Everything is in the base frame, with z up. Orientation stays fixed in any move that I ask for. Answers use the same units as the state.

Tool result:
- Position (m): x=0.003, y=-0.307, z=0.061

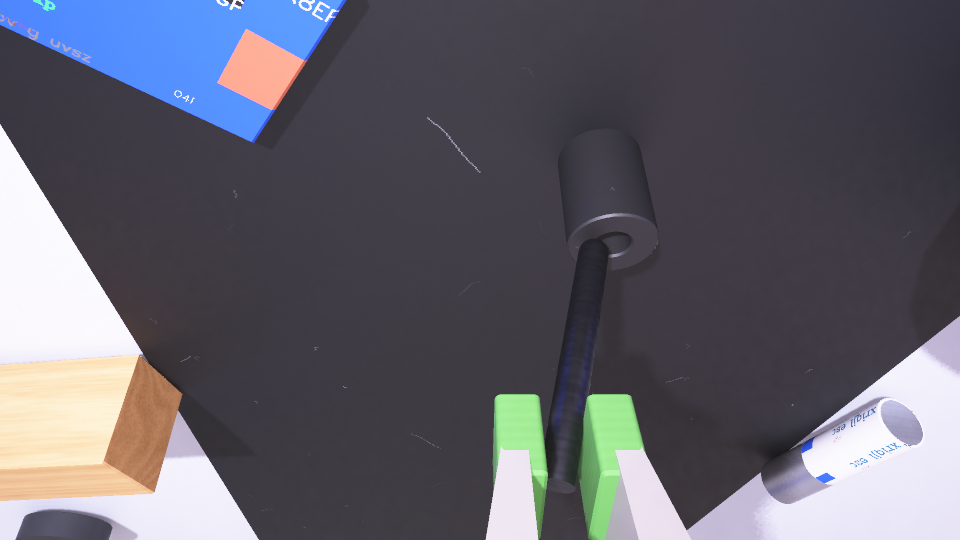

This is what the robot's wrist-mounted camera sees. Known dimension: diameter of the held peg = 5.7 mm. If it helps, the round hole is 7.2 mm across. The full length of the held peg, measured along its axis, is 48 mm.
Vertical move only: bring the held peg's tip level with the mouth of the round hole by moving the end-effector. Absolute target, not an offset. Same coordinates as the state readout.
x=0.003, y=-0.307, z=0.061
